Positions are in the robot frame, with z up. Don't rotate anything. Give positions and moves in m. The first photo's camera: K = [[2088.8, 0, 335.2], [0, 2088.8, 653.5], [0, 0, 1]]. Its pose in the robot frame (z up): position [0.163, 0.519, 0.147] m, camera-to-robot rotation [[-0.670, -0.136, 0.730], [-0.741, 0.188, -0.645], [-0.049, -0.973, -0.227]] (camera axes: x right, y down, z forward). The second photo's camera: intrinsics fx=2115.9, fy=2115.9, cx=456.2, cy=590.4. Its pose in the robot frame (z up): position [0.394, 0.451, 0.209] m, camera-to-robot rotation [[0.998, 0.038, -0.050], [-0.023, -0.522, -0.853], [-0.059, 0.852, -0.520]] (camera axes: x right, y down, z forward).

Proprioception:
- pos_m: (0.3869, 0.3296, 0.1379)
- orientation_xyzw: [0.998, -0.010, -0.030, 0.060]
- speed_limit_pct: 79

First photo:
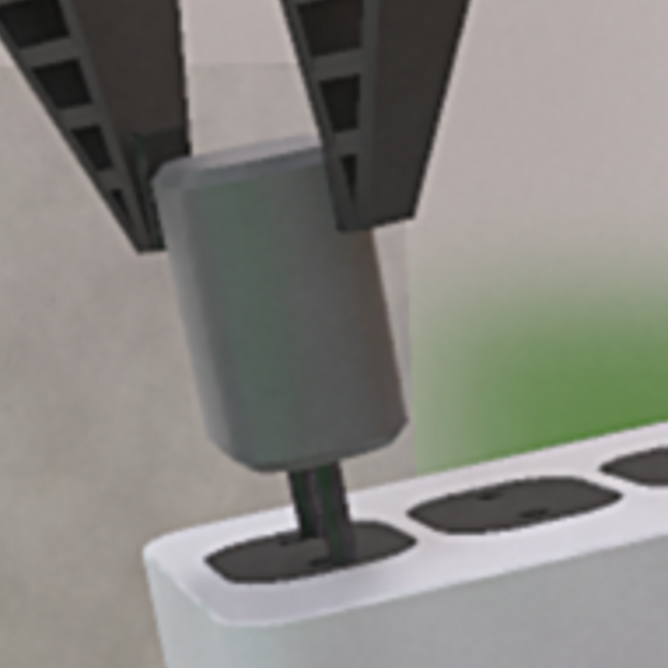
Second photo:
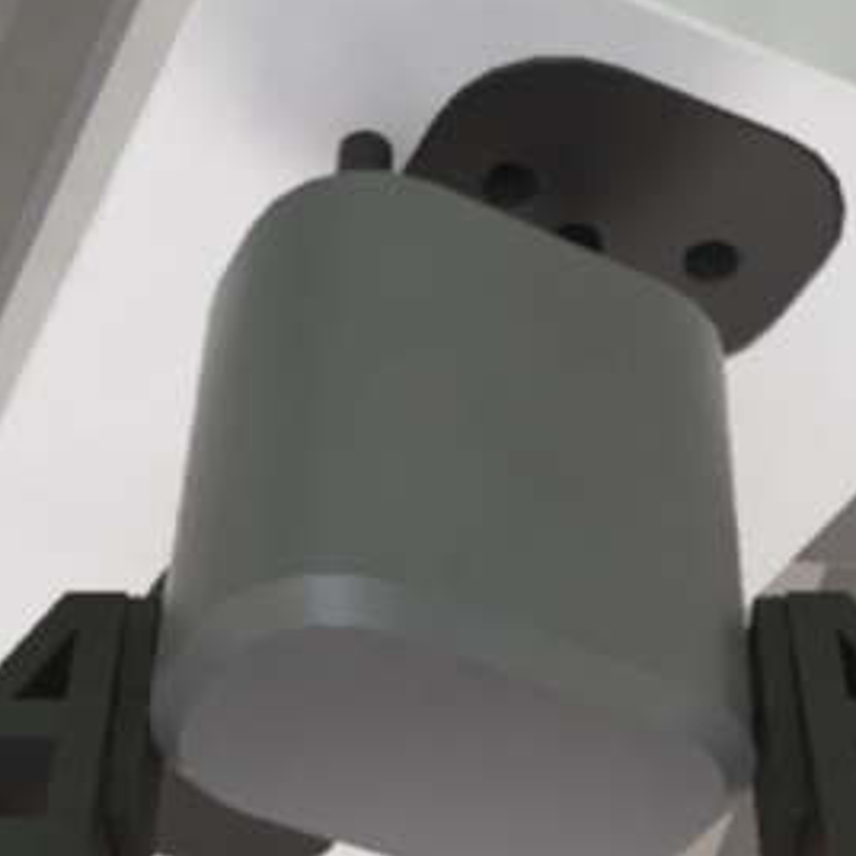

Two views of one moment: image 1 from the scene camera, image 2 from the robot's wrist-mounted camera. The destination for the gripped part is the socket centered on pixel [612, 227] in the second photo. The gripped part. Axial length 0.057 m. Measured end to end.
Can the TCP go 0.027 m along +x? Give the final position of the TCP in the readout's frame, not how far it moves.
(0.4139, 0.3296, 0.1379)
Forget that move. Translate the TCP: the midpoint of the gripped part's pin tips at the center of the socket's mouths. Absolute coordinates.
(0.3983, 0.3236, 0.1356)
